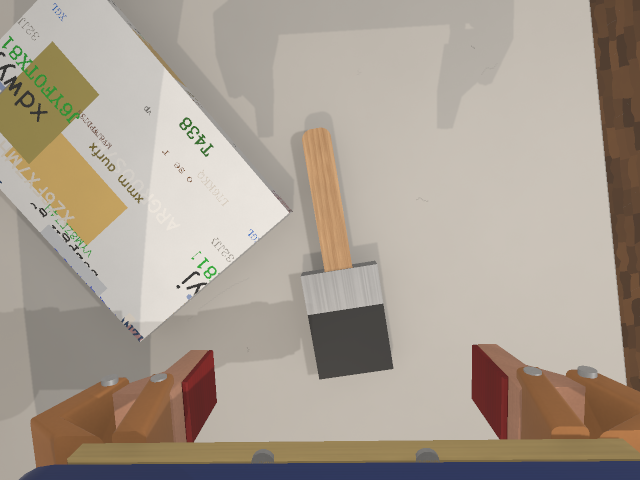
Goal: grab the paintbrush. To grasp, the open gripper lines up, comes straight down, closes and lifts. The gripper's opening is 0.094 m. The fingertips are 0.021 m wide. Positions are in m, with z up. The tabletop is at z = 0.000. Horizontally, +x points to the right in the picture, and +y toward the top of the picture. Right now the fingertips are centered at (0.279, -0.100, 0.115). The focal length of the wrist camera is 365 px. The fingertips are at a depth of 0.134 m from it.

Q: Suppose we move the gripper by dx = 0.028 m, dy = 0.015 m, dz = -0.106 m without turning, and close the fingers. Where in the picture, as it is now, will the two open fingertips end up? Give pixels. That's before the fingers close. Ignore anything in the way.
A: (310, 276) and (456, 272)

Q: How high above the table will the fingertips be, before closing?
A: 0.009 m

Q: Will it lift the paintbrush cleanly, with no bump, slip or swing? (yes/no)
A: no
